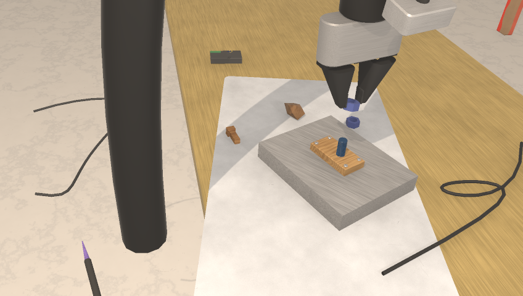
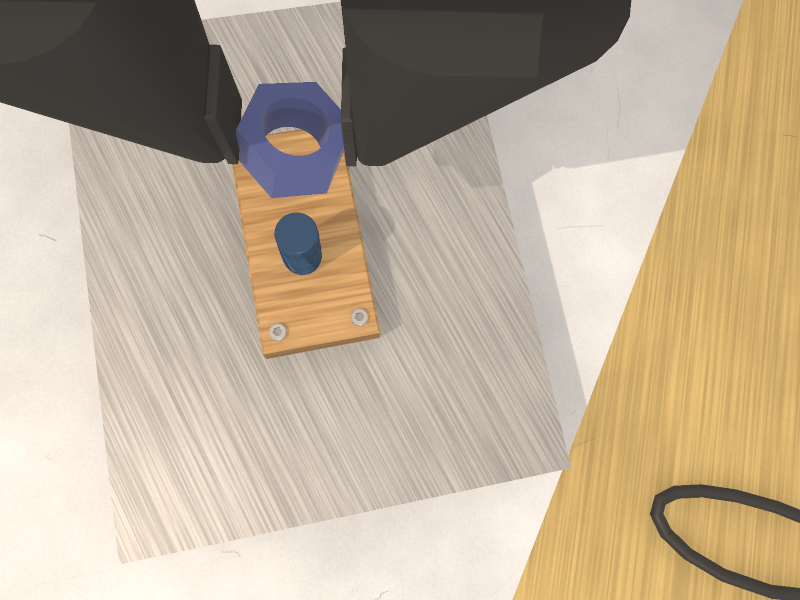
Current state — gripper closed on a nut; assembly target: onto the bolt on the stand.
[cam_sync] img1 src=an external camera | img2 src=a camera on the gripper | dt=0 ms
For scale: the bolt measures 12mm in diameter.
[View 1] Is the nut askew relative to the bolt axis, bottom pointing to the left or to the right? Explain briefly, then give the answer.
Bottom at (349, 108)
10 mm back along its center line: (351, 101)
If it were straight, that would be at (350, 101)
The difference has a component of 0.4 px to the right
At about 0.83 px/mm, that's 0.4 / 0.83 = 0.5 mm
Its top leans asin(0.5 / 10) = 3° that way, so its bottom points to the left
=> left

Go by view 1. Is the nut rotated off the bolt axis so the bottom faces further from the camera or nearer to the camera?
nearer

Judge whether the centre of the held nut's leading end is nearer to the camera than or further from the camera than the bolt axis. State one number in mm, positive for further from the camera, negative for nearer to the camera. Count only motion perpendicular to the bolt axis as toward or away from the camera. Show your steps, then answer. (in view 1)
View 1: bottom at (349, 108), bolt at (343, 139)
View 2: bottom at (291, 153), bolt at (296, 232)
Let g be the gap along the axis, d the offset away from view 1's camera, and s the offset to the right in view 1
s ≈ 0.3 mm
In view 1 it looks 39.3 mm out along the axis: 0.82 g + 0.57 d = 39.3
In view 2 it looks 3.0 mm across the axis (right is positive): 0.81 d + 0.58 s = 3.0
Solving: g = 45.5 mm, d = 3.5 mm
=> 3.5
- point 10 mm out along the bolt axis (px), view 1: (344, 133)
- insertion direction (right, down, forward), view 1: [-0.06, 0.80, 0.60]
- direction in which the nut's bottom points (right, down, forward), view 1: [-0.15, 0.89, 0.44]
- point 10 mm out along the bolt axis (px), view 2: (293, 220)
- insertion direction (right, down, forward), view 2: [-0.07, 0.20, 0.98]
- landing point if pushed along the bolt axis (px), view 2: (305, 223)
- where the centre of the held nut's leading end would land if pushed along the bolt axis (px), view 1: (343, 138)

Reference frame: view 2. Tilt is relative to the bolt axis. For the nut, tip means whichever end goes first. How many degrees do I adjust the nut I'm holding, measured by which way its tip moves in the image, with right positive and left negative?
11°

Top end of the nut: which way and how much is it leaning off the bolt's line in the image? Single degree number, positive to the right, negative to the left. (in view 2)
11°

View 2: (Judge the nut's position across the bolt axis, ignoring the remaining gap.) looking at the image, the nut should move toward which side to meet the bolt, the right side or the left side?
the left side

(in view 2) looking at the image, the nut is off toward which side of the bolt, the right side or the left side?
the right side
